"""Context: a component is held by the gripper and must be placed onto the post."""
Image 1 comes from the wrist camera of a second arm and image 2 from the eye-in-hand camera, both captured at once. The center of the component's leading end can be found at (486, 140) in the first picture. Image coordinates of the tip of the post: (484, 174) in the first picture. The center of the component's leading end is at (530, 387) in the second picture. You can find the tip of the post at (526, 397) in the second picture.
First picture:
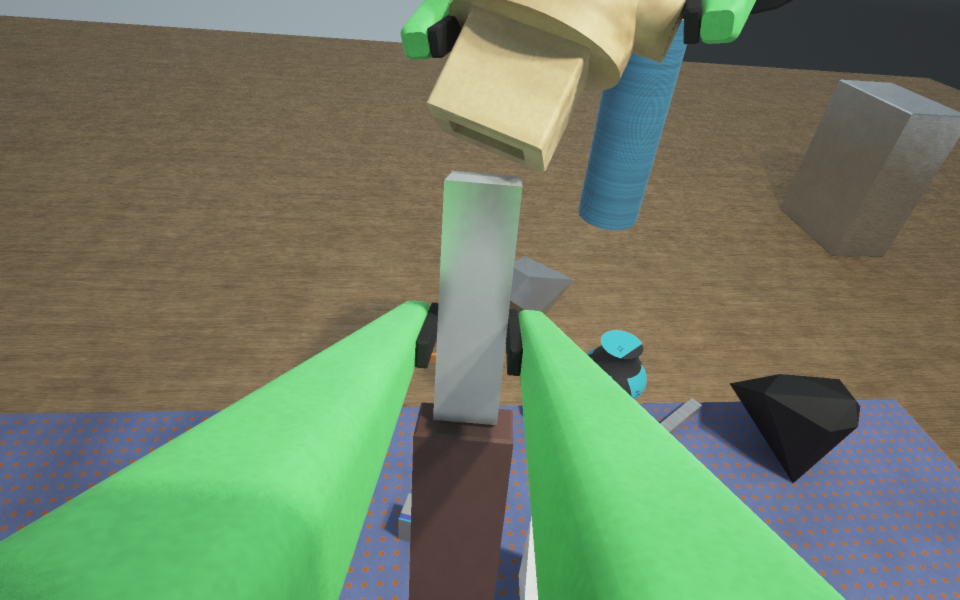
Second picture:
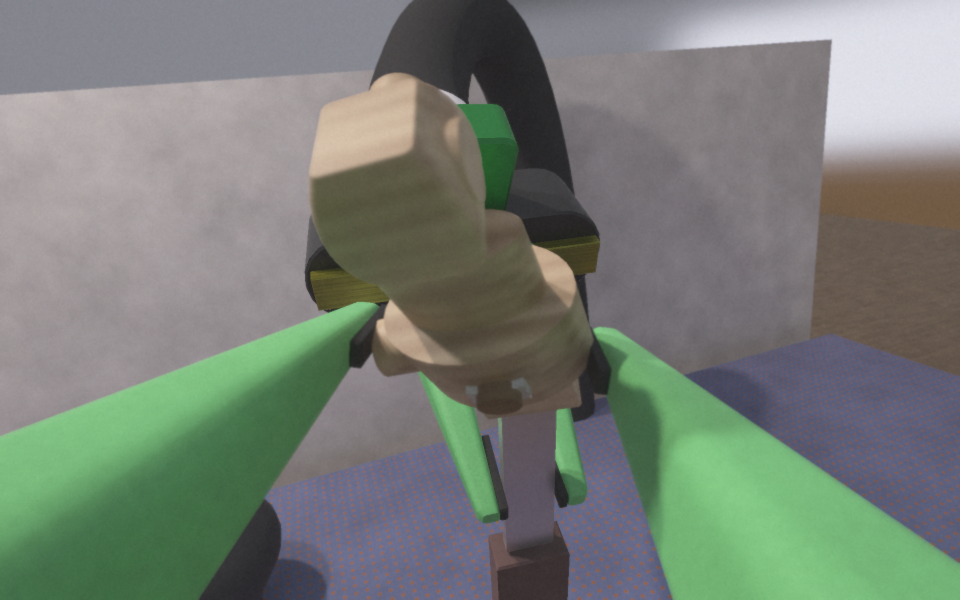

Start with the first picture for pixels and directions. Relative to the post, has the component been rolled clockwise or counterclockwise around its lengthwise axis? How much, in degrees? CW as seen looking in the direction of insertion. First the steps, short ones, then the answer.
Across its leading end, its midline runs from (433, 118) to (542, 163)
Matched to the post, that would run from (431, 112) to (541, 168)
So it's rolled about 15° clockwise
=> 15 degrees clockwise
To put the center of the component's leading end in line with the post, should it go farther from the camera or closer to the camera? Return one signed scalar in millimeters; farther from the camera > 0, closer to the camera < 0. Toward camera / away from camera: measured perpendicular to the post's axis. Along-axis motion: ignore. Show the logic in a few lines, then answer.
The first picture: leading end at (486, 140), post at (484, 174)
The second picture: leading end at (530, 387), post at (526, 397)
Let g be the gap along the axis, d the offset away from the first picture's camera, and s the offset to the right in the first picture
s ≈ 0.0 mm
In the first picture it looks 5.8 mm out along the axis: 0.98 g + 0.21 d = 5.8
In the second picture it looks 2.1 mm out along the axis: 0.77 g - 0.61 d - 0.18 s = 2.1
Solving: g = 5.2 mm, d = 3.2 mm
=> -3.2
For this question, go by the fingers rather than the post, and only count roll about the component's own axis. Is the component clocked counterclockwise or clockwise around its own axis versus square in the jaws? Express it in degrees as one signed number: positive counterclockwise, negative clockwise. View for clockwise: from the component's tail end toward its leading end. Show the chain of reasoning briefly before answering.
Across its leading end, its midline runs from (433, 118) to (542, 163)
Square in the fingers, that would run from (435, 122) to (541, 160)
So it's rolled about 8° counterclockwise
=> 8
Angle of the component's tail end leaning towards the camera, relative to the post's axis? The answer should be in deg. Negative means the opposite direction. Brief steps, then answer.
If it were straight, the component would be seen about 81° from end-on
It's seen about 106° from end-on
Its tail end leans 106 - 81 = 25° farther from the camera, so its leading end points closer to the camera
=> -25
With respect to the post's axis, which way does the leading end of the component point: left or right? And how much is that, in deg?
21 degrees left
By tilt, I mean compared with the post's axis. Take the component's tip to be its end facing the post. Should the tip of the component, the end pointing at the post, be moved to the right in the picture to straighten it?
Yes
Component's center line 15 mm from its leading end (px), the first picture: (524, 63)
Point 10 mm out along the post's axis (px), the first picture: (488, 113)
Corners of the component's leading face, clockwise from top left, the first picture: (424, 102), (540, 150), (544, 174), (441, 131)
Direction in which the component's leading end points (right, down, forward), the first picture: [-0.43, 0.90, -0.02]
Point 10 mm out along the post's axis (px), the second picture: (526, 361)
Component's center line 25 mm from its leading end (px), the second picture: (499, 338)
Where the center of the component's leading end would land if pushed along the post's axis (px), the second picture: (531, 405)
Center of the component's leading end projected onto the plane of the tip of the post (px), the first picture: (484, 170)
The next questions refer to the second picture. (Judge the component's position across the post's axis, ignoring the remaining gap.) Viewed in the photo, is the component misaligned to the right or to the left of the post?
Right
